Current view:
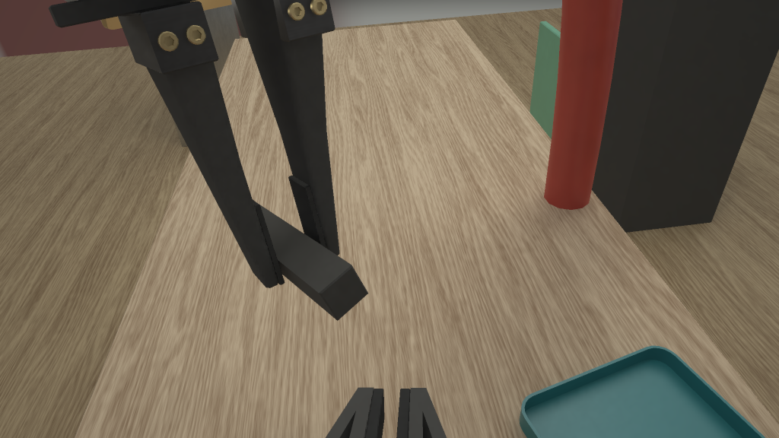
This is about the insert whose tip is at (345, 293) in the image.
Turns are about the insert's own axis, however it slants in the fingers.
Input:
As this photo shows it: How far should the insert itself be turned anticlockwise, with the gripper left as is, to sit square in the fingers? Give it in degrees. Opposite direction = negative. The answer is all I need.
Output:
-15
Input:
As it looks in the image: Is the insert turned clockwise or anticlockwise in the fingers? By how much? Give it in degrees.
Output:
15° anticlockwise
